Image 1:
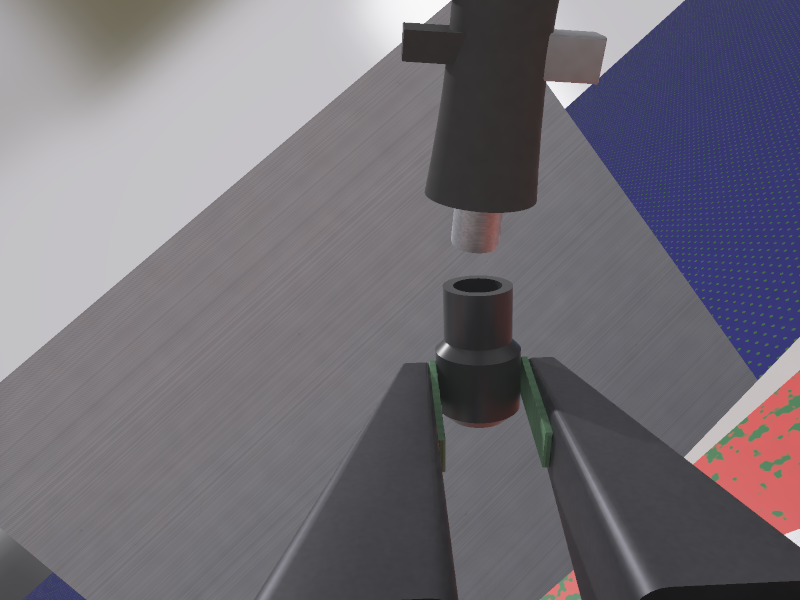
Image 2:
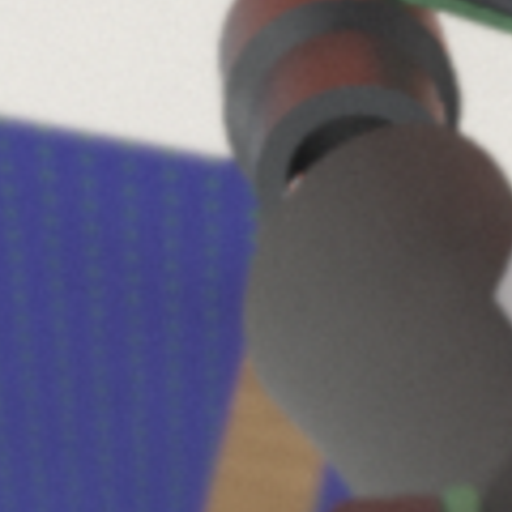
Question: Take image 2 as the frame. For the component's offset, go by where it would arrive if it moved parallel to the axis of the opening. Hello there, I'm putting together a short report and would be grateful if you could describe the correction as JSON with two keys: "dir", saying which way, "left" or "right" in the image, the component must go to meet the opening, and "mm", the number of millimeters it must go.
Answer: {"dir": "right", "mm": 1.3}
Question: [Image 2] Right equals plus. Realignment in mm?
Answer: 1.3 mm
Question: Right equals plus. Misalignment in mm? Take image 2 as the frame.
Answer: -1.3 mm
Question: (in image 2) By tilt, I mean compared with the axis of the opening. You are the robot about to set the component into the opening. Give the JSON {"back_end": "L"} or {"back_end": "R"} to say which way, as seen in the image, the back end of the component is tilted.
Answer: {"back_end": "R"}
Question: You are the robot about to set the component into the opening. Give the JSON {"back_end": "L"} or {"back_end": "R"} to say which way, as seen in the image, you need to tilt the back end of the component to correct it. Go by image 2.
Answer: {"back_end": "L"}
